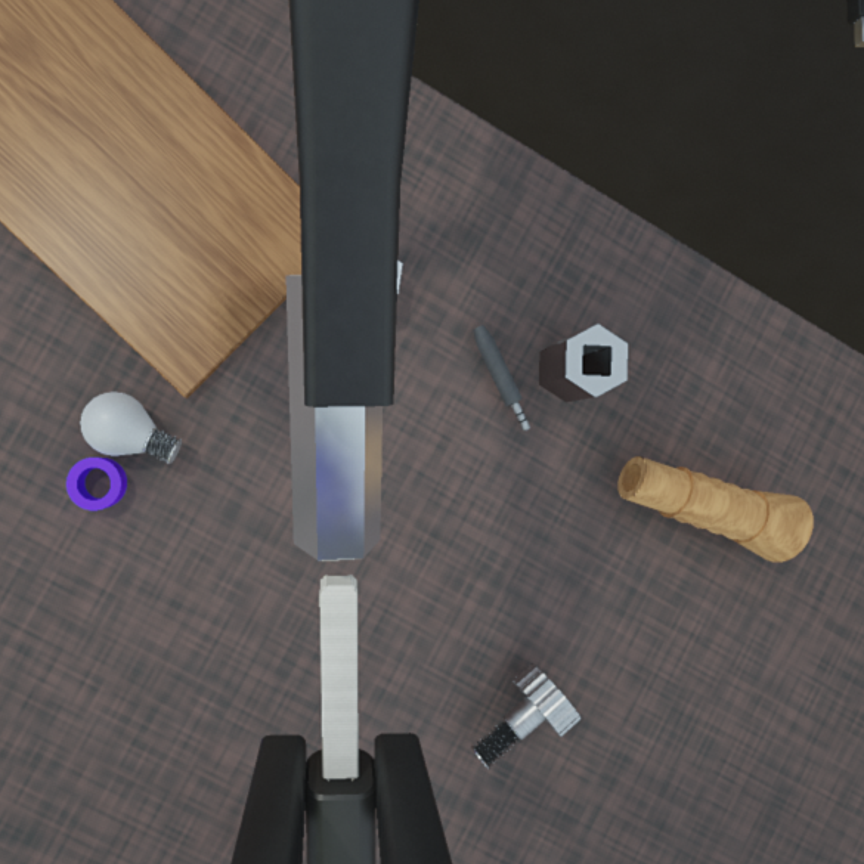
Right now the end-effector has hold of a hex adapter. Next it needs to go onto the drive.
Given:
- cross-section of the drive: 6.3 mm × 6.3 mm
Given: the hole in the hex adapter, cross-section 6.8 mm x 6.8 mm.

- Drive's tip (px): (338, 580)
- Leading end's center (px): (337, 543)
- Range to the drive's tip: 10.7 cm
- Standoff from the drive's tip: 6.9 mm
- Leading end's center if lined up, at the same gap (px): (338, 543)
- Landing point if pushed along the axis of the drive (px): (337, 580)
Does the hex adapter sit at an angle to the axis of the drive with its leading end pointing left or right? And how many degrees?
0 degrees
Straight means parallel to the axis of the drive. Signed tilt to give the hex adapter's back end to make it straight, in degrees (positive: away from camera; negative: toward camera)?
+5°
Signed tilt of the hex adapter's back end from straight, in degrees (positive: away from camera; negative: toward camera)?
-5°
